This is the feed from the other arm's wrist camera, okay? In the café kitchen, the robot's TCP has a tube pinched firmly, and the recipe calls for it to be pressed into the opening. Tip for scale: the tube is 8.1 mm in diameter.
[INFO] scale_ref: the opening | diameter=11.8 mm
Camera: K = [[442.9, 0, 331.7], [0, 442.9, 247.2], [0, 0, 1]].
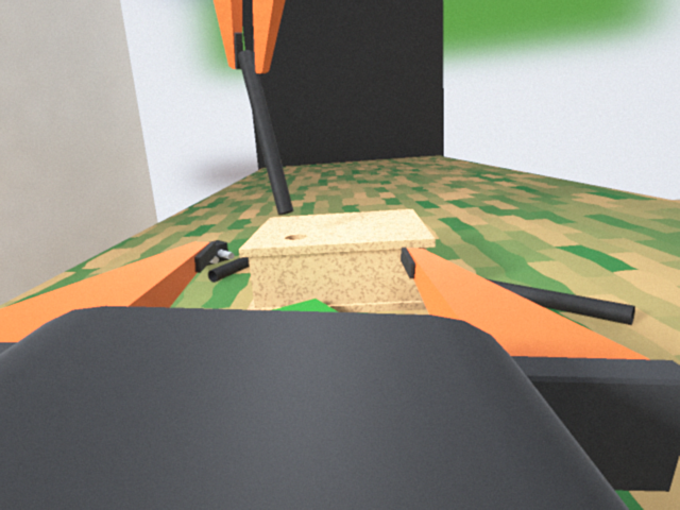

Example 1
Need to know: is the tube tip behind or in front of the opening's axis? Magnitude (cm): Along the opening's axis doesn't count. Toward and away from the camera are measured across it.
Unclear from this view: probably between 0.40 cm in front and 0.70 cm behind. I'd look again from closer, or from another side.

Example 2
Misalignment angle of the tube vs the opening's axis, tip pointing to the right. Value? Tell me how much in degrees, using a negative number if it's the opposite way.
9

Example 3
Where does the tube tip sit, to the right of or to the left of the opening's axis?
Left

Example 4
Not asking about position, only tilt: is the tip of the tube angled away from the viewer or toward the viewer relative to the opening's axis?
Toward

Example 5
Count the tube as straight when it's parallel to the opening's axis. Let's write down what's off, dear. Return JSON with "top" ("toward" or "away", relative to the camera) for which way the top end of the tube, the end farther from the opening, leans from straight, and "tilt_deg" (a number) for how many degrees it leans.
{"top": "away", "tilt_deg": 19}
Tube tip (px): (286, 212)
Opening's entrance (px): (296, 237)
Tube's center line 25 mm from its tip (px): (273, 165)
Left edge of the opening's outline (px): (284, 238)
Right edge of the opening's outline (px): (307, 236)
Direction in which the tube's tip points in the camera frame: [0.25, 0.97, -0.06]
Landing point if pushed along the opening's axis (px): (288, 236)
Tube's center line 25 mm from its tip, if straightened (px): (281, 162)
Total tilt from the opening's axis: 21 degrees
